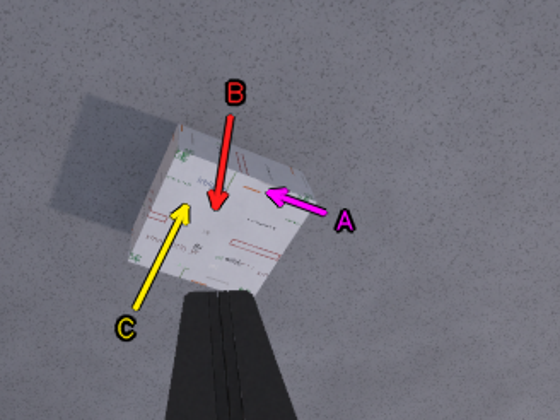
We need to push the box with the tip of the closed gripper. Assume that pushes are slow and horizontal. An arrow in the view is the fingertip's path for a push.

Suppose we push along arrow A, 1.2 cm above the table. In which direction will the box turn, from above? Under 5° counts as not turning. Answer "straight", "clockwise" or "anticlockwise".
anticlockwise
